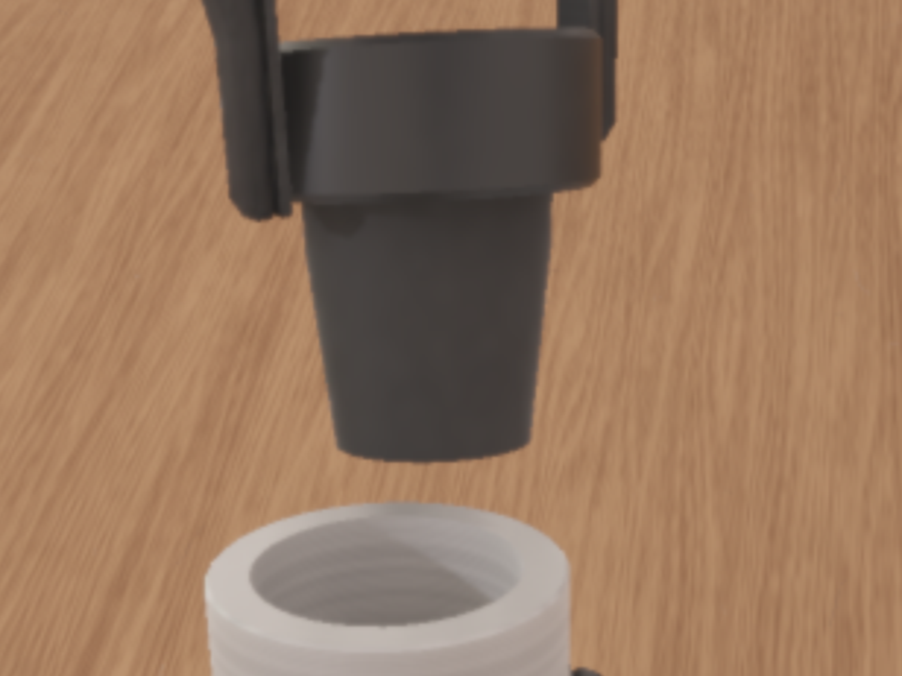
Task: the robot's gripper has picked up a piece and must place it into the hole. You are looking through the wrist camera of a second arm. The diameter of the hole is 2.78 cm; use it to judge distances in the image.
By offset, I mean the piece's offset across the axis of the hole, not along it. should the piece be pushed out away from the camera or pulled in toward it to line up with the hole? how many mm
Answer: pulled in toward the camera, 25.7 mm

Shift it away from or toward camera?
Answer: Toward

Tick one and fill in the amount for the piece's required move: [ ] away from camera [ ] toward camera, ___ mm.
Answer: Toward camera, 25.7 mm

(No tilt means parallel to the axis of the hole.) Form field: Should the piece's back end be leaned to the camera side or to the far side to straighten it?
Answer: The back end should be leaned 7° to the camera side.

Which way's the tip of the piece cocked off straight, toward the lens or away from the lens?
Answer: Toward

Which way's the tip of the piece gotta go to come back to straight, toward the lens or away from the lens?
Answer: Away

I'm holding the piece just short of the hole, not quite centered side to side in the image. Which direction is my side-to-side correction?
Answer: Leftward.

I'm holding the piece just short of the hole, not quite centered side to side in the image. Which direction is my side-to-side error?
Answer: Rightward.

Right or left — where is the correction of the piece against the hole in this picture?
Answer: Left
